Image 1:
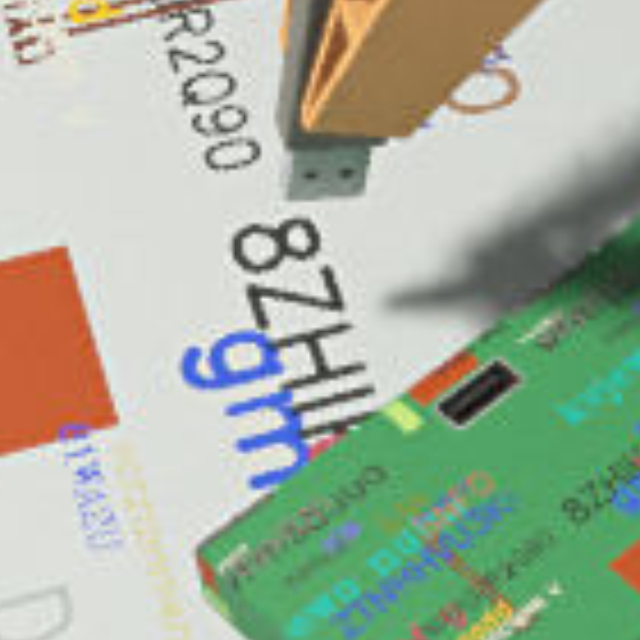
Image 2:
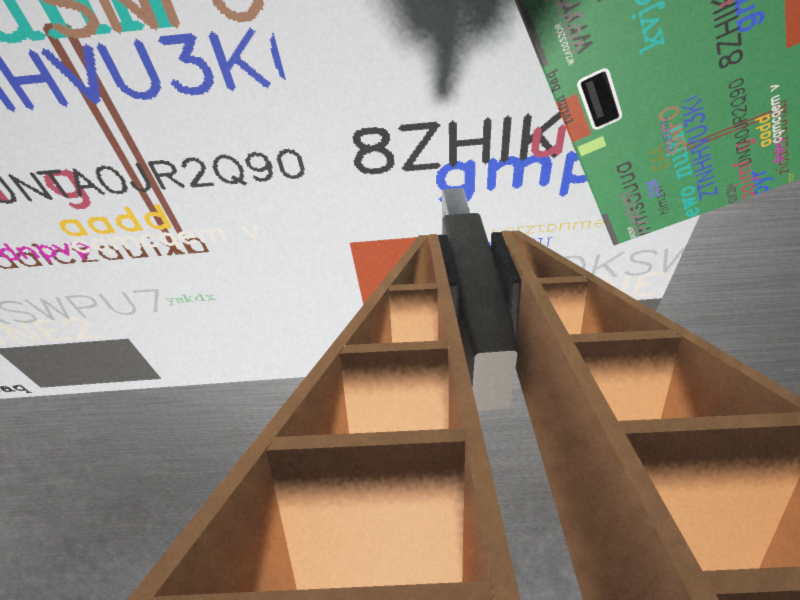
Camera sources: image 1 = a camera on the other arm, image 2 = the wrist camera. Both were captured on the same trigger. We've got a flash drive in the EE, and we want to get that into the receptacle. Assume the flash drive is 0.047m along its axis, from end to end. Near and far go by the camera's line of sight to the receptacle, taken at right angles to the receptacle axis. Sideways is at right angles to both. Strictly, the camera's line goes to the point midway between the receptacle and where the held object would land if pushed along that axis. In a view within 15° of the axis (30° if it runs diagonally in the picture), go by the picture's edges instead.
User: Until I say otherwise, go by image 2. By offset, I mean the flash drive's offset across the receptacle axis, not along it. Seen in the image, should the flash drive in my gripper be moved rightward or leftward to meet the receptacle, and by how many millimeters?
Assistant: Rightward, 34.9 mm
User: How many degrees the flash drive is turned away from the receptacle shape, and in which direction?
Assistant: 28° clockwise
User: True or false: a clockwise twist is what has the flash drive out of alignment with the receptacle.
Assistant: True
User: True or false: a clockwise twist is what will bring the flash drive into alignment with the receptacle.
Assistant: False
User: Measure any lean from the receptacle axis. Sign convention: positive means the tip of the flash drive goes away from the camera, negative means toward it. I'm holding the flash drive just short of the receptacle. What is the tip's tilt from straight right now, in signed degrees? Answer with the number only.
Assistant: 10
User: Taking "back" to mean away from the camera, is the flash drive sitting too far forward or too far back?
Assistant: too far back
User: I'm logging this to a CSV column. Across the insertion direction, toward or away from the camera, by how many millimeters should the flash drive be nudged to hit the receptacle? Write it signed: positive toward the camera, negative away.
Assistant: 4.2
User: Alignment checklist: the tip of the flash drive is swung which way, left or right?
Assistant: left
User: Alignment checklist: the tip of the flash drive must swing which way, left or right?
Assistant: right
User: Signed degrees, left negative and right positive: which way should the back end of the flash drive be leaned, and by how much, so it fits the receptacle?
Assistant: -6°
